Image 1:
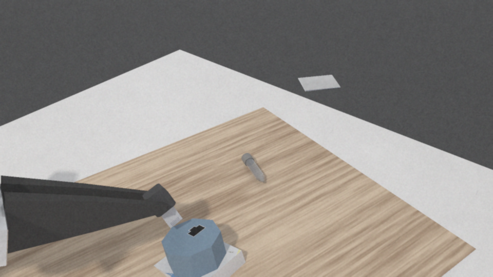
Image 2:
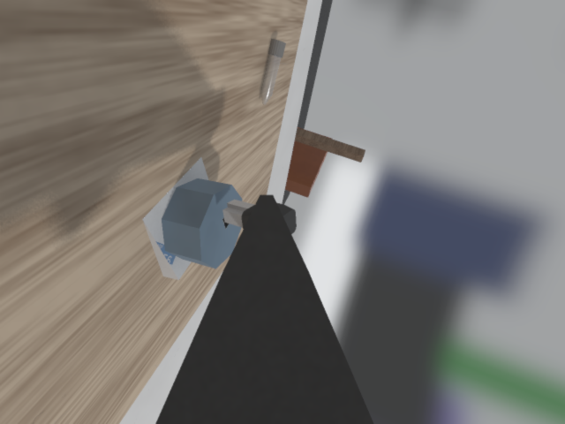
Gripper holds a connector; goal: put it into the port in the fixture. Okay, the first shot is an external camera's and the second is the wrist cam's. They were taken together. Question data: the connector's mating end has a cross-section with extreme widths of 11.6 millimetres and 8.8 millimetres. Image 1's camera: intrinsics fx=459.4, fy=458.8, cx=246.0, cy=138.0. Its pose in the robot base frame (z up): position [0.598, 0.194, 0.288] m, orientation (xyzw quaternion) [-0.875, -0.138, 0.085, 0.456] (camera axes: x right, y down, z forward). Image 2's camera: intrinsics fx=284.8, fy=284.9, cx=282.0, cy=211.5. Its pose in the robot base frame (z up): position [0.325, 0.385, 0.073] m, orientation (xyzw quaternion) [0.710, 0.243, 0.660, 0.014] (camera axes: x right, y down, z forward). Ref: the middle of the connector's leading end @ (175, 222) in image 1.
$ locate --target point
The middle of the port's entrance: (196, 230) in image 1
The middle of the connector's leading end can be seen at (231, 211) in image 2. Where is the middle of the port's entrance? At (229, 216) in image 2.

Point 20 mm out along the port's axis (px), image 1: (190, 209)
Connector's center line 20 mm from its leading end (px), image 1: (161, 203)
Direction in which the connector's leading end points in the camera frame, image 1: [0.46, 0.78, 0.42]
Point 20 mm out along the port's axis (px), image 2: (262, 223)
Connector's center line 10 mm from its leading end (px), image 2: (246, 215)
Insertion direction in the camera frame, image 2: [-0.94, -0.19, 0.29]
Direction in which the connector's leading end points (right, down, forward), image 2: [-0.81, -0.20, 0.55]
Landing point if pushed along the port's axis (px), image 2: (217, 208)
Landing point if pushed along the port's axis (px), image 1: (178, 230)

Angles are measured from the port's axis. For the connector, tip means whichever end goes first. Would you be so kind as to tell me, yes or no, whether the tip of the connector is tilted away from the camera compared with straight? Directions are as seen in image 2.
Yes

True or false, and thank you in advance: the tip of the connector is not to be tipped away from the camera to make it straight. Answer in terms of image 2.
True

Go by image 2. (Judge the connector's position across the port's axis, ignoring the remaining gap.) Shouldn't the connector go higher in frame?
No

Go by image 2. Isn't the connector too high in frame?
Yes

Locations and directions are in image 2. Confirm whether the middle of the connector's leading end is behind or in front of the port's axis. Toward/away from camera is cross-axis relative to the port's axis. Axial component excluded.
In front

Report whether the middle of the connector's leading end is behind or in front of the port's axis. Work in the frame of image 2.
In front

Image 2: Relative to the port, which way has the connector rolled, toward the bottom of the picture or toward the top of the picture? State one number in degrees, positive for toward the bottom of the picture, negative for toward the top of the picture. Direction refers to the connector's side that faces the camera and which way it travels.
-17

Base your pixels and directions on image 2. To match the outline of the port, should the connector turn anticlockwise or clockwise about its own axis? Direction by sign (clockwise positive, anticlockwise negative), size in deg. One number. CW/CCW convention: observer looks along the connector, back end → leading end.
-17

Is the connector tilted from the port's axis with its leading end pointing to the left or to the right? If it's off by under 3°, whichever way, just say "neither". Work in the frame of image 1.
Right
